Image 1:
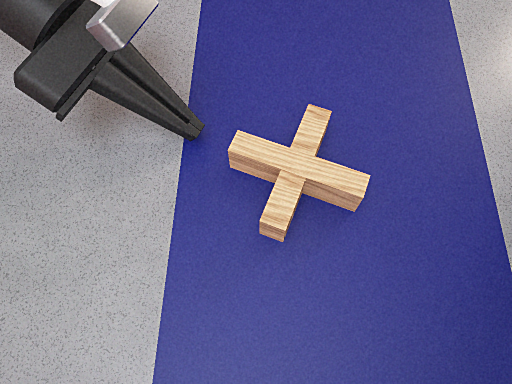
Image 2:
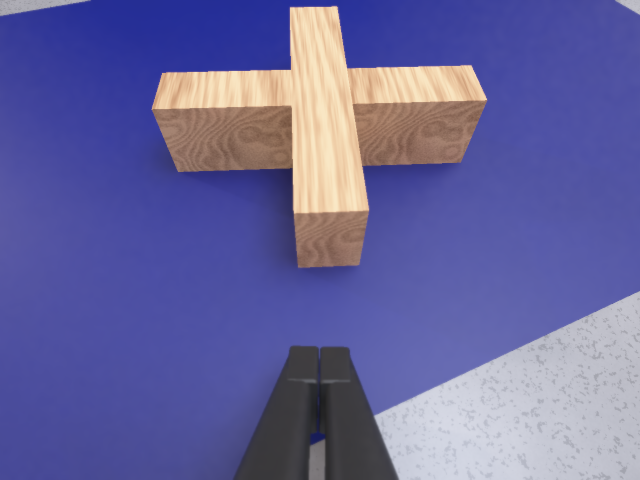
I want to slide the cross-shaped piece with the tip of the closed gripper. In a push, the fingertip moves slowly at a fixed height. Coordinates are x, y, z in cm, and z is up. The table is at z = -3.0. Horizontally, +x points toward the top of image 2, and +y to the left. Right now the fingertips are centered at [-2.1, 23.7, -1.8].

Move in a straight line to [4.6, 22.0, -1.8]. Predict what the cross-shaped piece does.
It slides, and turns counterclockwise by about 10° (seen from above).
